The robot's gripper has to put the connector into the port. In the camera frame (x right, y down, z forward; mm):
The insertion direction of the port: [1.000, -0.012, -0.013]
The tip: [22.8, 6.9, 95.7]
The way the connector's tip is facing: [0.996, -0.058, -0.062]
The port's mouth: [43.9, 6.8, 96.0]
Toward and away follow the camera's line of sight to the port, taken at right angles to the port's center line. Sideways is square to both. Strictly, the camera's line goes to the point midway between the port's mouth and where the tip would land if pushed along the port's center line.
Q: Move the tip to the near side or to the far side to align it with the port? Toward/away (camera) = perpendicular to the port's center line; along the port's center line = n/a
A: far side
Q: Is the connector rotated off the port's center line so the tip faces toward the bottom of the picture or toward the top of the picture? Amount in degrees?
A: up, 2.4°
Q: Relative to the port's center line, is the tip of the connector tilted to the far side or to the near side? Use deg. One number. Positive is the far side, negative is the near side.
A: -3.0
